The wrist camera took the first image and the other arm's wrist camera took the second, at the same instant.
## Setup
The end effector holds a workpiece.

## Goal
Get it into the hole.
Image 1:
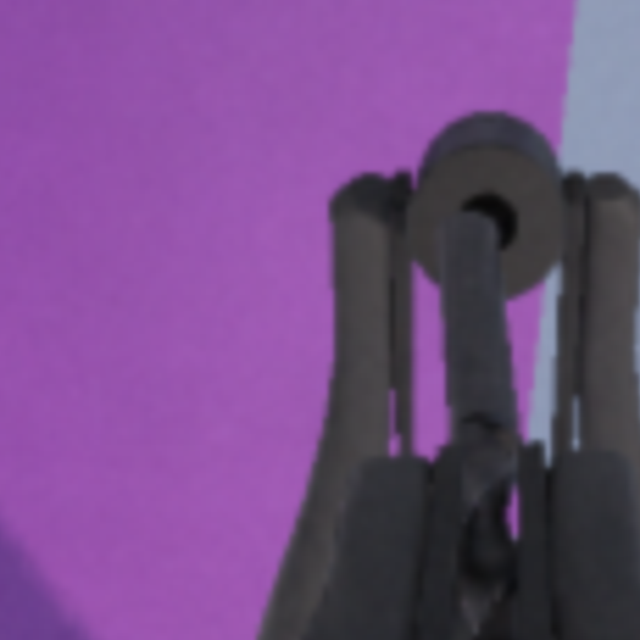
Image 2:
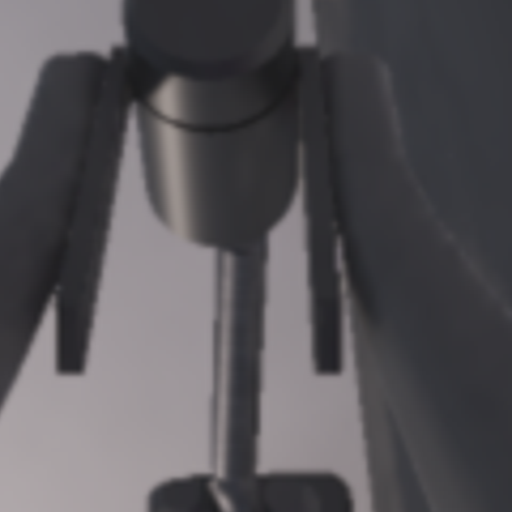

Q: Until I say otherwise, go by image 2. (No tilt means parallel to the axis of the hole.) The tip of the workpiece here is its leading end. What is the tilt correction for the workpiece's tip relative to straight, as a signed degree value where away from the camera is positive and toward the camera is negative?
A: -16°
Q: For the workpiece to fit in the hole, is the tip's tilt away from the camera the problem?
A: Yes
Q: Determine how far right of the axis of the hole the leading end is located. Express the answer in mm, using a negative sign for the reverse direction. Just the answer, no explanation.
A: 1.3
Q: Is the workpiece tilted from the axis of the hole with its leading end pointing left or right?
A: Right
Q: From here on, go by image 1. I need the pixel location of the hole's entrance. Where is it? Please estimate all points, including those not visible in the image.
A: [487, 223]
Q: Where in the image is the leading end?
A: [466, 236]
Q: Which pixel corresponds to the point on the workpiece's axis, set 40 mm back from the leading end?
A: [496, 562]
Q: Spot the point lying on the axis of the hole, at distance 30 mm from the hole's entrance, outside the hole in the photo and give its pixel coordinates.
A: [483, 296]
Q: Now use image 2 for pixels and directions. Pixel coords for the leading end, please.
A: [243, 233]
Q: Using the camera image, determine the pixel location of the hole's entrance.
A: [222, 179]
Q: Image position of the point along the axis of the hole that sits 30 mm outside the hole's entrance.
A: [235, 351]
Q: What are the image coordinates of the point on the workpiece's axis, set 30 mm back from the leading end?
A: [233, 478]
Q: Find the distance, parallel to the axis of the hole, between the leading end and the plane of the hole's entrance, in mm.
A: 9.5 mm
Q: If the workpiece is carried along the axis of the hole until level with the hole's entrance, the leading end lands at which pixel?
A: [239, 173]
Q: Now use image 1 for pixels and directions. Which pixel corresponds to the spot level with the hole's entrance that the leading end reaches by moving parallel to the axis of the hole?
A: [469, 216]
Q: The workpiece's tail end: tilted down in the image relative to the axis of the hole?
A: Yes
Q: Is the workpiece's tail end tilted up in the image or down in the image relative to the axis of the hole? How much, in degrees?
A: Down, 16°
